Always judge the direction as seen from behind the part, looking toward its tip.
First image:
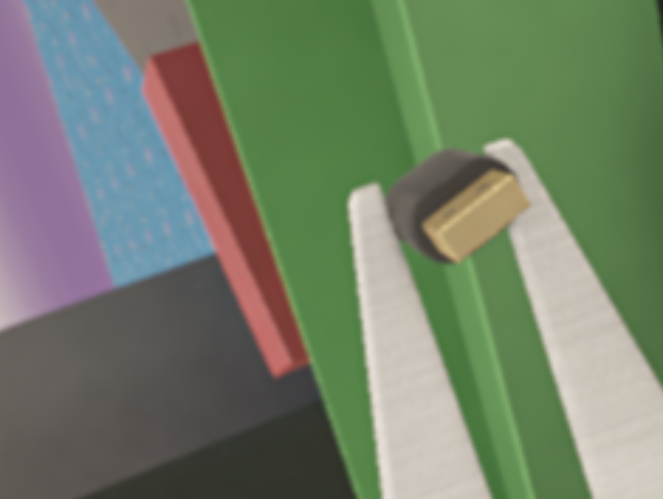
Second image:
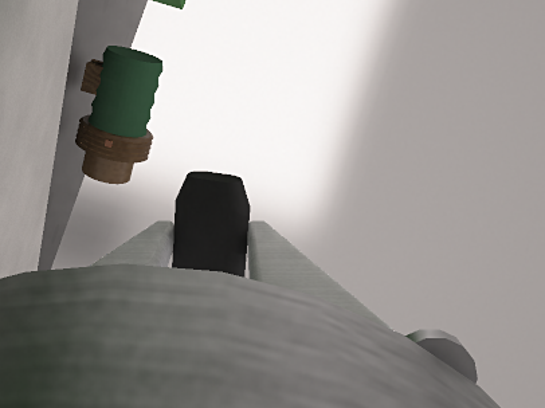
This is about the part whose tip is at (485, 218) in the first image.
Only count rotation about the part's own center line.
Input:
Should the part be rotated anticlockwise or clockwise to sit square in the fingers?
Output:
anticlockwise
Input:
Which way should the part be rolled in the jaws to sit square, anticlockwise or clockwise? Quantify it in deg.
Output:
18° anticlockwise
